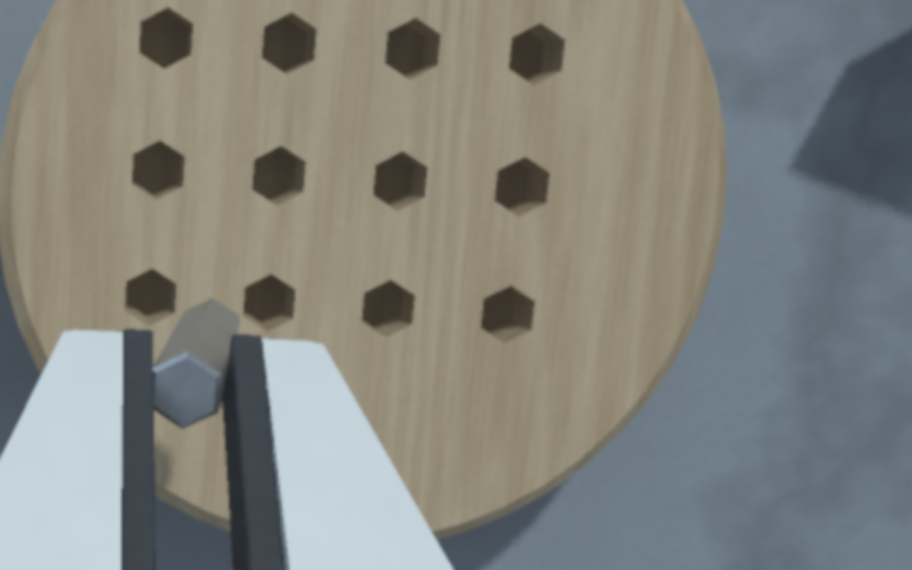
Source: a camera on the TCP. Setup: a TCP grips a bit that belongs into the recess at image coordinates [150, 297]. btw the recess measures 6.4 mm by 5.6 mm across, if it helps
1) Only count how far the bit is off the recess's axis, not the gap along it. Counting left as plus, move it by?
4.9 mm

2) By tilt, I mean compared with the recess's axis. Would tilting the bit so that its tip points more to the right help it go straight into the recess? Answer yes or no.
no
